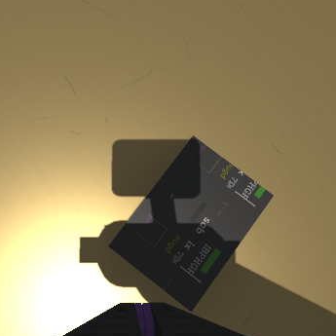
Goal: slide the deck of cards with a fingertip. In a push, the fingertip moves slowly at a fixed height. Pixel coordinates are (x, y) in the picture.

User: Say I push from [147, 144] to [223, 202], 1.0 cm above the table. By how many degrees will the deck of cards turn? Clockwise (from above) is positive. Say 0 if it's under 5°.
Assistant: 46

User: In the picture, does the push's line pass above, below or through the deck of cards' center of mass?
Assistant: Above it

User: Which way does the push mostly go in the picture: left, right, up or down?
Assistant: right
